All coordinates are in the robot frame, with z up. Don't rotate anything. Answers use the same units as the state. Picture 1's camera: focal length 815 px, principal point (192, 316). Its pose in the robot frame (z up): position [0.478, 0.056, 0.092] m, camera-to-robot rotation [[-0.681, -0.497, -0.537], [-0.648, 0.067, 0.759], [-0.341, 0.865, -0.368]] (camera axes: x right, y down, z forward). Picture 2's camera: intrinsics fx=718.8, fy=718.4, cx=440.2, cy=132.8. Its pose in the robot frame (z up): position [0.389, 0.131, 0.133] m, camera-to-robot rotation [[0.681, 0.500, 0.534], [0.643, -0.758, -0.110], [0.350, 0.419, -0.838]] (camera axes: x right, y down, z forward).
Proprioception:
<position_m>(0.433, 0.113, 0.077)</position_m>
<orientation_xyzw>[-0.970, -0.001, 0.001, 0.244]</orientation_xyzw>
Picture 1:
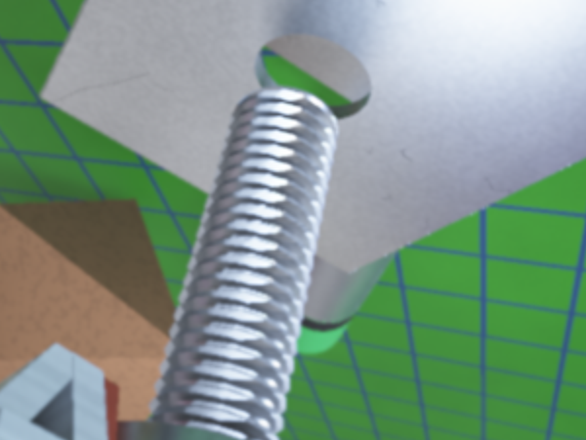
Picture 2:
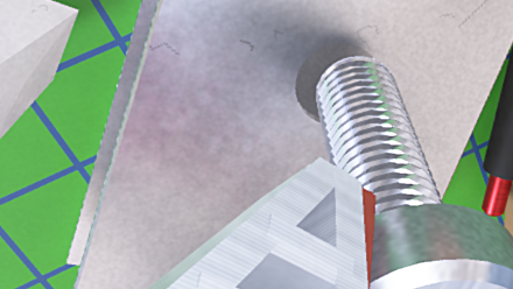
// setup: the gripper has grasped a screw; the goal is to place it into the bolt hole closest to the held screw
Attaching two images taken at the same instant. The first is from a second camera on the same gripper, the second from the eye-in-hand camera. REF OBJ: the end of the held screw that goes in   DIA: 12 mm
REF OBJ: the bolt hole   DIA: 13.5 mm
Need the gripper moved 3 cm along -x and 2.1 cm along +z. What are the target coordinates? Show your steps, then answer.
Now at (0.433, 0.113, 0.077)
Move by (-0.030, 0.000, 0.021)
x: 0.433 - 0.030 = 0.403
y: 0.113 + 0.000 = 0.113
z: 0.077 + 0.021 = 0.098
Answer: (0.403, 0.113, 0.098)
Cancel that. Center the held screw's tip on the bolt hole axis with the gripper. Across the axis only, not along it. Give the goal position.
(0.433, 0.111, 0.077)
